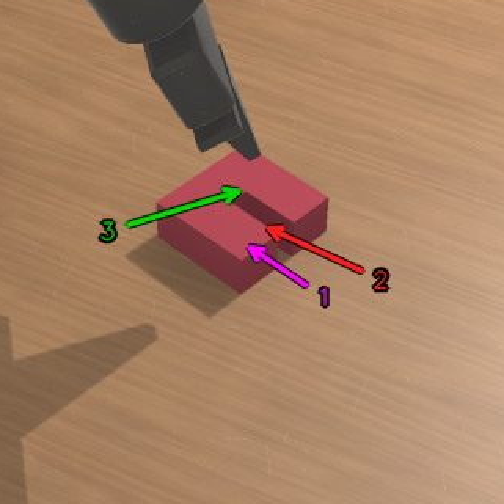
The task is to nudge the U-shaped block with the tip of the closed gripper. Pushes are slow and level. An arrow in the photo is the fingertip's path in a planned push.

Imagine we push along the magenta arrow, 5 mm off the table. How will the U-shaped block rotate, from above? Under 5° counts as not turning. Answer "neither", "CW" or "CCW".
CW

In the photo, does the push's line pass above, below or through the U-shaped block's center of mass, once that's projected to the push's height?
Below it

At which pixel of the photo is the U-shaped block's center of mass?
(240, 215)

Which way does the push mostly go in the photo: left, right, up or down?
left

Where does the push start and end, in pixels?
From (305, 285) to (250, 247)
